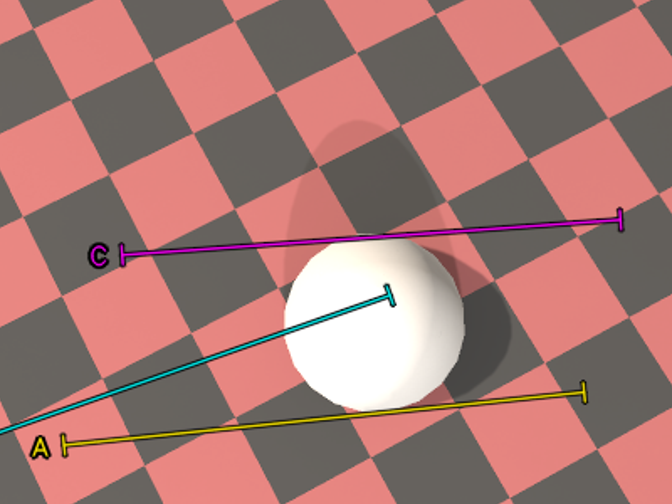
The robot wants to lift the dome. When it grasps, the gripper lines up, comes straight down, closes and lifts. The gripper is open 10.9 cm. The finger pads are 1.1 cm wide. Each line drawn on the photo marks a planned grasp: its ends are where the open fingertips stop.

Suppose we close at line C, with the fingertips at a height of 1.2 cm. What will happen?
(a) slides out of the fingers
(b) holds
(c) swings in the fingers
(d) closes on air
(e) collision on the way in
a
